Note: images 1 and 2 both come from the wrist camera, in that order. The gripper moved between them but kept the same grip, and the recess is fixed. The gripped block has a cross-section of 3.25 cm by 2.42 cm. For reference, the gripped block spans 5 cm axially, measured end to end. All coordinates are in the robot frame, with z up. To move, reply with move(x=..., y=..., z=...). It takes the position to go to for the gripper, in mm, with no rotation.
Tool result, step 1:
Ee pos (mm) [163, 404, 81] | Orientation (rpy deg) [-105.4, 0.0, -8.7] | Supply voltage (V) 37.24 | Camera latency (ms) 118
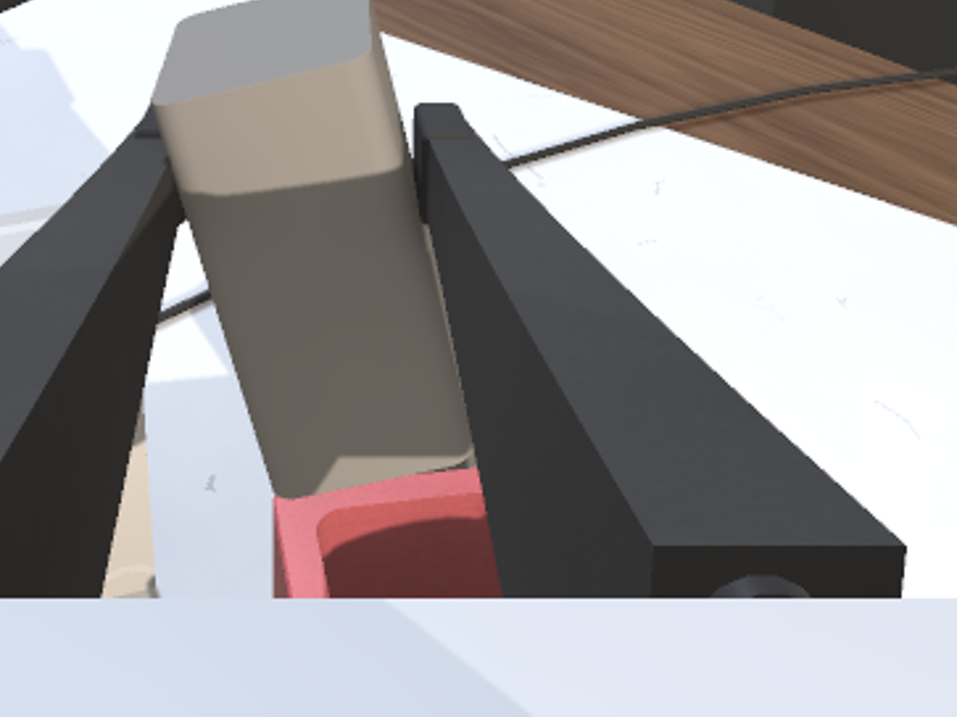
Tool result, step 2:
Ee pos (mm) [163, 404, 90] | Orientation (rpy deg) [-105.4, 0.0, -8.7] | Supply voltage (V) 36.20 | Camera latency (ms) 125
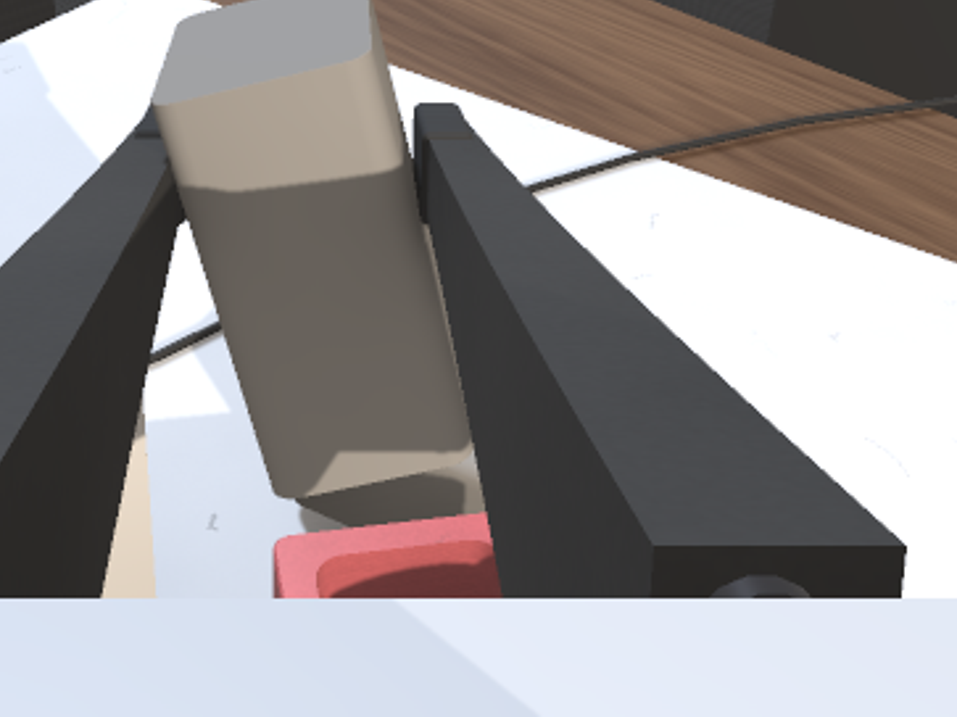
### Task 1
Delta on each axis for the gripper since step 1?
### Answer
[0, 0, 9]
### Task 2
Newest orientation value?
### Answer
[-105.4, 0.0, -8.7]
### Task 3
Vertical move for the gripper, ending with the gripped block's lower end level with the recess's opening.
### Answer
move(x=163, y=404, z=58)
